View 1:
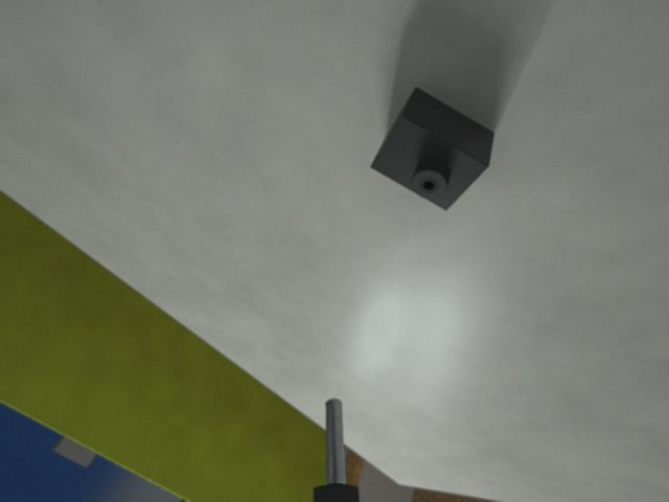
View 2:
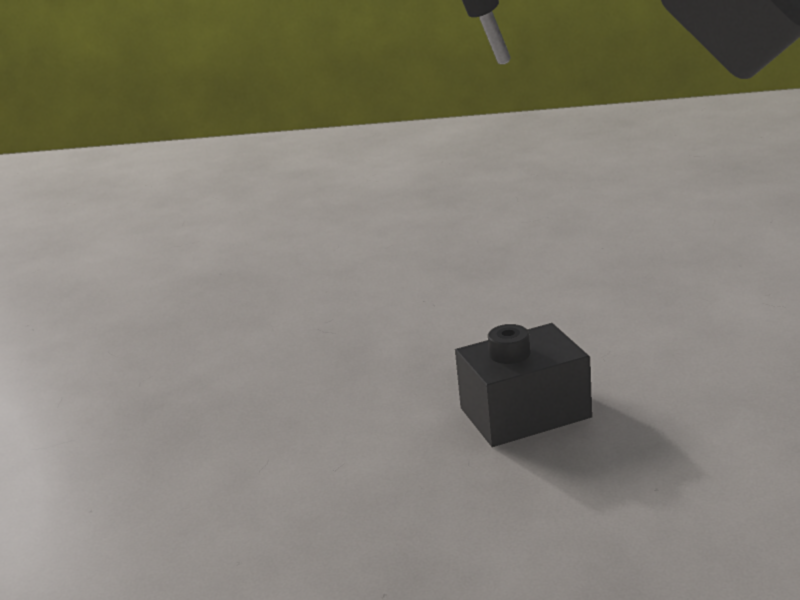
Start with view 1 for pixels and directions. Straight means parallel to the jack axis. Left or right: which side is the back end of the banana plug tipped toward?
Right
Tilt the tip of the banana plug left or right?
Right
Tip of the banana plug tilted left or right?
Left
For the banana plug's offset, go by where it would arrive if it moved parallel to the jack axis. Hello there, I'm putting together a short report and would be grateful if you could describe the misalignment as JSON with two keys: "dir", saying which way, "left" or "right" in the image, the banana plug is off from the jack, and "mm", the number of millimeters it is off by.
{"dir": "left", "mm": 6}
